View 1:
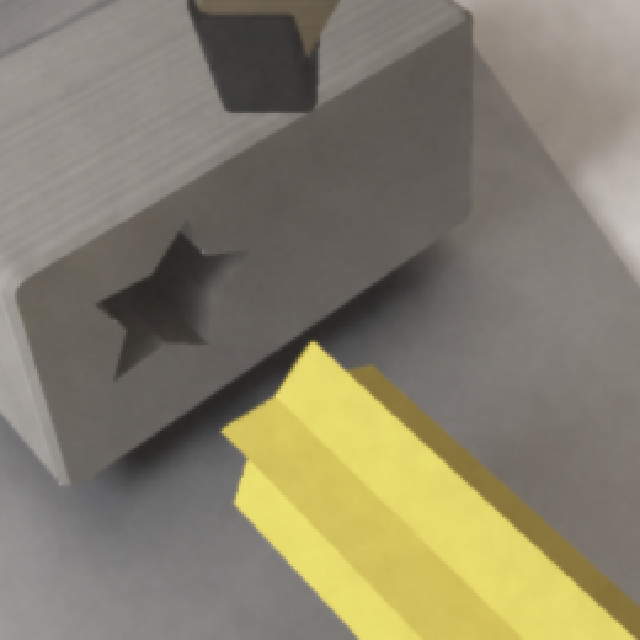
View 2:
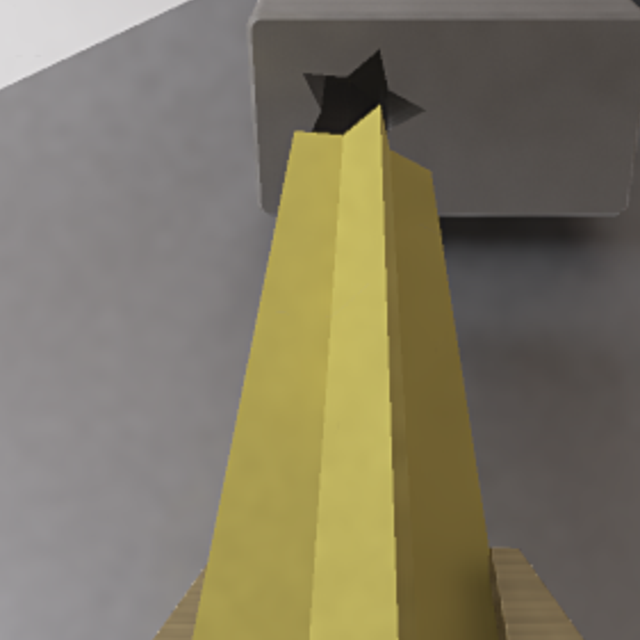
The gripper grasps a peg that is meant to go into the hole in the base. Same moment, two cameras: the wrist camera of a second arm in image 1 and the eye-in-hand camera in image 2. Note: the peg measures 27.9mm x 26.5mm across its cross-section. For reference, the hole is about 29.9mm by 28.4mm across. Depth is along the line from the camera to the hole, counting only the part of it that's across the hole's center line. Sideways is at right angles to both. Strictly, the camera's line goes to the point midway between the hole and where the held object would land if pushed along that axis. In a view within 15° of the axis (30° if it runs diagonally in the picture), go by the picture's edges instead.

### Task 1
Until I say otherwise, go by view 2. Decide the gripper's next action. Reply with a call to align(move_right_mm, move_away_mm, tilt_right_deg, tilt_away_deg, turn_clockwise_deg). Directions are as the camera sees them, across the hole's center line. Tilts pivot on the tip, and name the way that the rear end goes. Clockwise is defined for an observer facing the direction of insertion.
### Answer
align(0.0, 0.1, 0, 0, 0)
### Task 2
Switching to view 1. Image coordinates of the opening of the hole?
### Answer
(172, 300)
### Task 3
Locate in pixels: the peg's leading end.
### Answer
(290, 416)
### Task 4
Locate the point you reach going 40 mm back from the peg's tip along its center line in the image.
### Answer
(482, 604)
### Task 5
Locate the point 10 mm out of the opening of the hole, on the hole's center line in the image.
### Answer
(210, 337)
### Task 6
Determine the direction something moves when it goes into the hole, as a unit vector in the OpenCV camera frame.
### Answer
[-0.67, -0.47, 0.57]
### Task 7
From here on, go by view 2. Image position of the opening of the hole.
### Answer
(358, 110)
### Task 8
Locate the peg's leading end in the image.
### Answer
(356, 168)
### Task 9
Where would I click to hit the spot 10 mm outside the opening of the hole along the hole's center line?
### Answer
(357, 128)
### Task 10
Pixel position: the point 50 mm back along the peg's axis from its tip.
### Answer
(351, 329)
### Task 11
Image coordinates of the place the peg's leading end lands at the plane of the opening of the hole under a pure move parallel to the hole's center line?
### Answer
(358, 110)
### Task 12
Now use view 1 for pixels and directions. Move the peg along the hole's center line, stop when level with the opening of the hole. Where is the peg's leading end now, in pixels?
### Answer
(172, 300)
